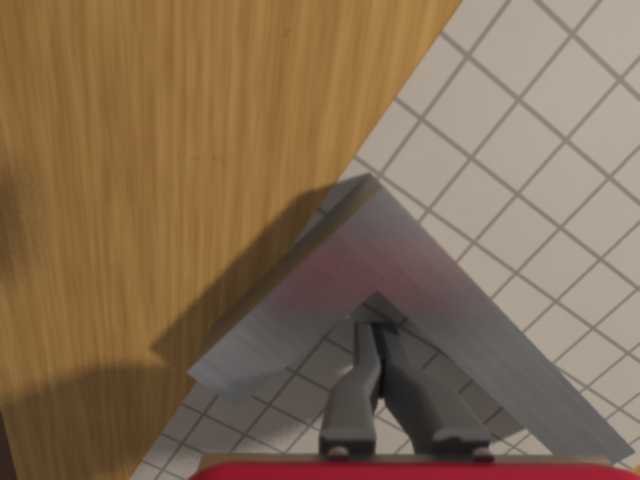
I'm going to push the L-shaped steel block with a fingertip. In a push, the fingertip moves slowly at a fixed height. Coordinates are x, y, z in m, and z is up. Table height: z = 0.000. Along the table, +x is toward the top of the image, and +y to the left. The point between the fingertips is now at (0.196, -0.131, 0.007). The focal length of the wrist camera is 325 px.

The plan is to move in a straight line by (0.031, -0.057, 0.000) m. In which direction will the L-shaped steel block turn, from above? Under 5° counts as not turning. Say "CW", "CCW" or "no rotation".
no rotation

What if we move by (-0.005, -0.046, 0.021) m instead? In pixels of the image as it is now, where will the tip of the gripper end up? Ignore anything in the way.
(509, 390)
